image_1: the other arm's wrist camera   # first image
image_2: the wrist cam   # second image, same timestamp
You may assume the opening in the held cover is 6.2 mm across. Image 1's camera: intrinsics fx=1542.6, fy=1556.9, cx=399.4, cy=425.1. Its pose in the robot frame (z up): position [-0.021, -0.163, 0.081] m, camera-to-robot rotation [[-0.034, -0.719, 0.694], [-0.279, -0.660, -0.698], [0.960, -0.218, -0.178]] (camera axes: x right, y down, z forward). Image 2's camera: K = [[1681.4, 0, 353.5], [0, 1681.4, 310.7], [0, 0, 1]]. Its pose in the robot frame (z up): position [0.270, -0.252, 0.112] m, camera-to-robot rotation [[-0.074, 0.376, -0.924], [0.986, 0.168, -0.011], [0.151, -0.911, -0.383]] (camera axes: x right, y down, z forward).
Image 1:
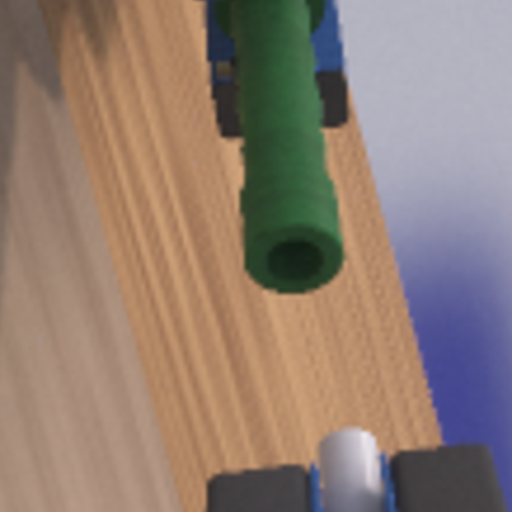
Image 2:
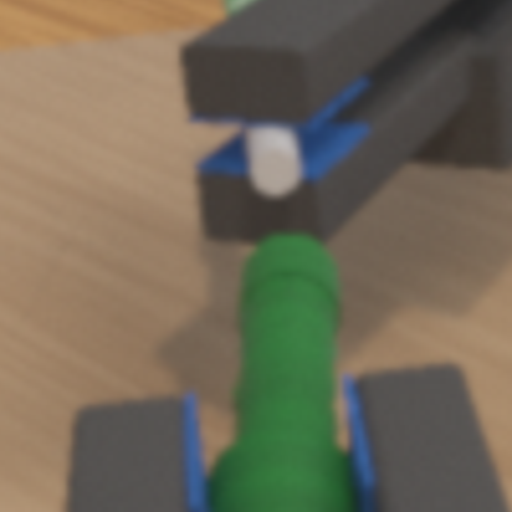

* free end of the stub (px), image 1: (346, 446)
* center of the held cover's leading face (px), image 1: (294, 261)
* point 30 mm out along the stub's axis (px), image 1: (318, 211)
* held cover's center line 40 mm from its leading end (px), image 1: (271, 23)
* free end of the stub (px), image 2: (275, 171)
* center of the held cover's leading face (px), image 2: (289, 278)
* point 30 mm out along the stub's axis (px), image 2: (293, 276)
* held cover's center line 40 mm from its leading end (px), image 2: (285, 475)
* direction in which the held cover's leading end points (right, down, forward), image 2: [-0.03, -0.44, 0.90]
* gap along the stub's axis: 23.8 mm
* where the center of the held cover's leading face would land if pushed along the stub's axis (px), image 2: (276, 196)
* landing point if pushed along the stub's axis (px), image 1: (314, 451)

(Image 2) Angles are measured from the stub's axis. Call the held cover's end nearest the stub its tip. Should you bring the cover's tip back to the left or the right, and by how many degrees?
The left, 4°

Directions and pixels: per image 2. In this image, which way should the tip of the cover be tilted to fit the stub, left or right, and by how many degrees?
Left, 4 degrees

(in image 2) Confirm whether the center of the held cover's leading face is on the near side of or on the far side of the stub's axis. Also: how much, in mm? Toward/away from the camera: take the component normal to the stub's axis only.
far side, 3.1 mm

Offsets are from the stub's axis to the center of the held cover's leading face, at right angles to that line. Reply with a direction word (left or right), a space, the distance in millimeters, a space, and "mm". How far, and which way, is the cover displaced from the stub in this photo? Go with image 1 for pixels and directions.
left 3.1 mm

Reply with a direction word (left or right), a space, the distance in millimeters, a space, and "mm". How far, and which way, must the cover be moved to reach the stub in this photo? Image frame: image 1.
right 3.1 mm
